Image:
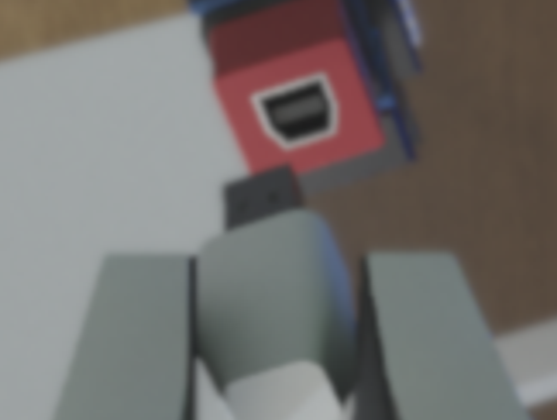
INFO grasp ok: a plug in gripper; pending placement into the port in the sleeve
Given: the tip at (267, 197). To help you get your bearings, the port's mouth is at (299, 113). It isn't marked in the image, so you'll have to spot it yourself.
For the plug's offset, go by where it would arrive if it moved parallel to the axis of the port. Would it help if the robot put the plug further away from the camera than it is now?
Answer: Yes
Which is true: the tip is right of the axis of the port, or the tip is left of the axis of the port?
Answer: left
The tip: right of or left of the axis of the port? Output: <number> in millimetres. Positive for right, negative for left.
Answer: -4.7
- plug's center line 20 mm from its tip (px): (275, 317)
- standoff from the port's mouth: 20.1 mm
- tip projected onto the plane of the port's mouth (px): (260, 102)
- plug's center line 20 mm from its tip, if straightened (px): (276, 317)
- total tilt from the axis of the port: 0°
